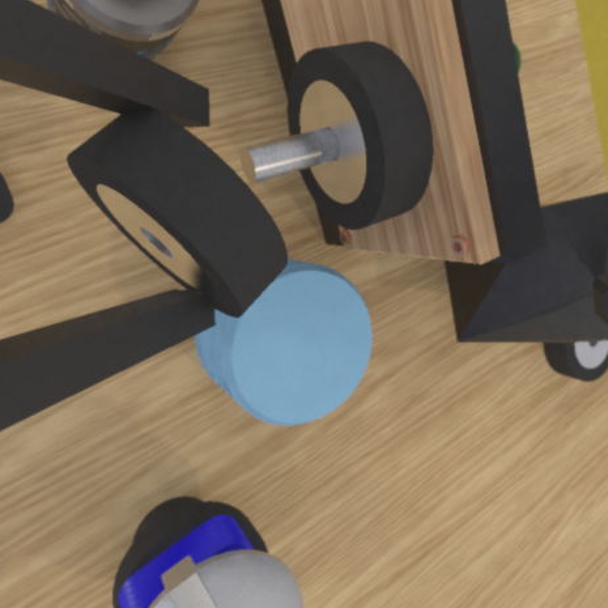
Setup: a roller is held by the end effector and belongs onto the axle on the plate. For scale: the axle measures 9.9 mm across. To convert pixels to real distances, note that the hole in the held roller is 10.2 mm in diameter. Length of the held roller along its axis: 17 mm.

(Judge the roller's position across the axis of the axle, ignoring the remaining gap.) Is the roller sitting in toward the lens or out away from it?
in

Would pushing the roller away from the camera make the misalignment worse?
No

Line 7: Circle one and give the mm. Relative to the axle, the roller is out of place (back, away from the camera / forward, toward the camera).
Forward, toward the camera, 4.8 mm

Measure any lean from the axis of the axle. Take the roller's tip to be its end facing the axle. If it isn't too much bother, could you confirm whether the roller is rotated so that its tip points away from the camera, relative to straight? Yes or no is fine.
Yes

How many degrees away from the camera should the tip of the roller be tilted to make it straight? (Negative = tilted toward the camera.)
-4°

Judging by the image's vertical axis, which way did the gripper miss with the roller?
Down

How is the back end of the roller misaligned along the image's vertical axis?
Tilted down

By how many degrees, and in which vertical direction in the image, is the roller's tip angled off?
26° up

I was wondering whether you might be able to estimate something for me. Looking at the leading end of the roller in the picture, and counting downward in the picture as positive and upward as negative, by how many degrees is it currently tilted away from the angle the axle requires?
-26°
